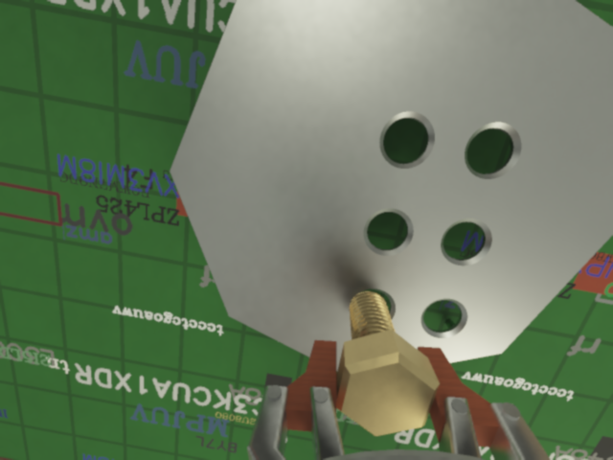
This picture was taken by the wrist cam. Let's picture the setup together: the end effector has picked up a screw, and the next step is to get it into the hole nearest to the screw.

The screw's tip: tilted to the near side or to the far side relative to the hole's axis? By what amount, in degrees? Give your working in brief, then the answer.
Tip at (367,307)
50 mm back along its center line: (383,383)
If it were straight, that would be at (387,384)
The difference has a component of 1.0 px to the near side
At about 2.31 px/mm, that's 1.0 / 2.31 = 0.4 mm
Its tail end leans asin(0.4 / 50) = 0° that way
Final answer: 0°
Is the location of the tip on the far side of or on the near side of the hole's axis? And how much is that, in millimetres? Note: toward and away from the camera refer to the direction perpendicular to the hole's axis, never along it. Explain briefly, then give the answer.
Tip at (367,307), hole at (372,309)
Gap along the axis ≈ 0.4 mm
Pushed straight in, it lands at (367,306)
Its miss has a component of 3.8 px to the near side
Scale that way ≈ 1.65 px/mm
Offset = 3.8 / 1.65 = 2.3 mm
Final answer: Near side, 2.3 mm
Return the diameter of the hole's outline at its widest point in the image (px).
38 px
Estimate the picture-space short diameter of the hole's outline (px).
33 px
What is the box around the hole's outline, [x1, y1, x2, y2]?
[353, 292, 391, 325]
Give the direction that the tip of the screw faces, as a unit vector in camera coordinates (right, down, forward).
[0.08, -0.26, 0.96]
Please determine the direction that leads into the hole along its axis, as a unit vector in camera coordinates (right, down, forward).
[0.05, -0.27, 0.96]
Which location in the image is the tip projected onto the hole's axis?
(372,309)
